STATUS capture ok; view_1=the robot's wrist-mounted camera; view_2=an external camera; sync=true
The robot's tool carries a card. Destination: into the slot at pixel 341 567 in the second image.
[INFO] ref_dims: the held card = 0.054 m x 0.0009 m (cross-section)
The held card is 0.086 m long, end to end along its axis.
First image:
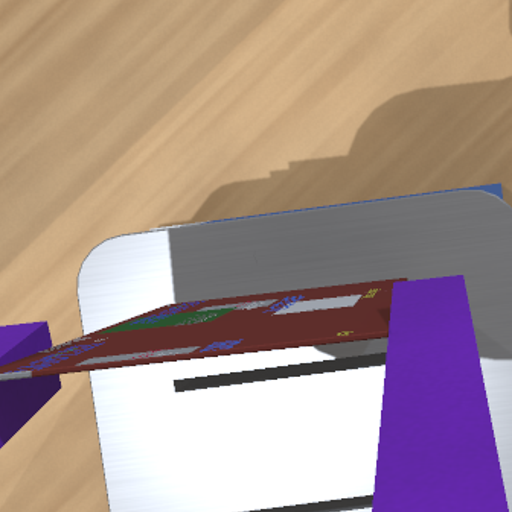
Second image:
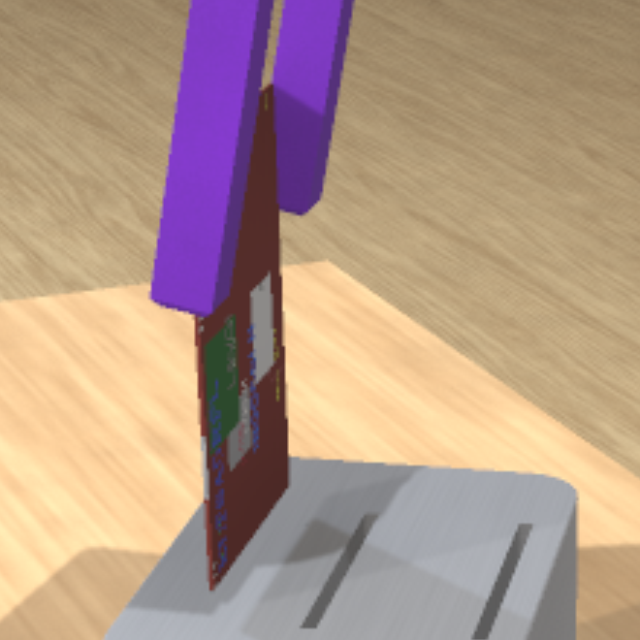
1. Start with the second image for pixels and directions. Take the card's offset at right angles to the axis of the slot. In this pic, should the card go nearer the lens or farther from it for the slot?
Nearer
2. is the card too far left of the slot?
yes
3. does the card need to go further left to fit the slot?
no
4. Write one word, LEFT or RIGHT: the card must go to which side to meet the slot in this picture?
RIGHT
